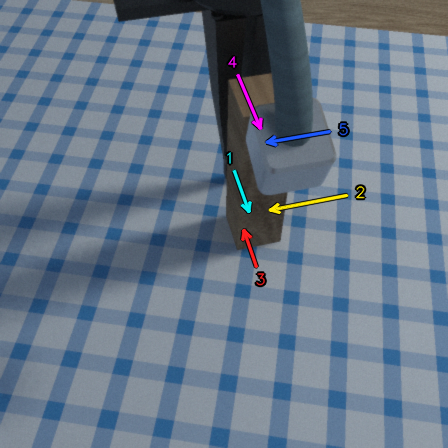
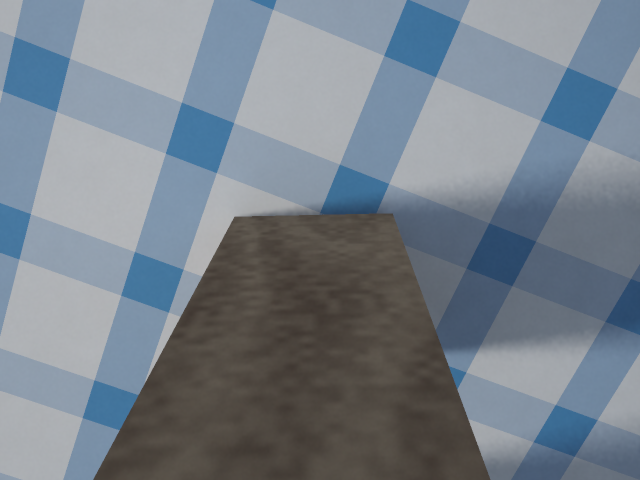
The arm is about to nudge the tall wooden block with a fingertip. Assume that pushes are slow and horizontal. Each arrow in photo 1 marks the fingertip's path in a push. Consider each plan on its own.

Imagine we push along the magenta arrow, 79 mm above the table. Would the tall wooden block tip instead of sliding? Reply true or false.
true

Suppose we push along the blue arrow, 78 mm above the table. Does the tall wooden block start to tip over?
Yes.
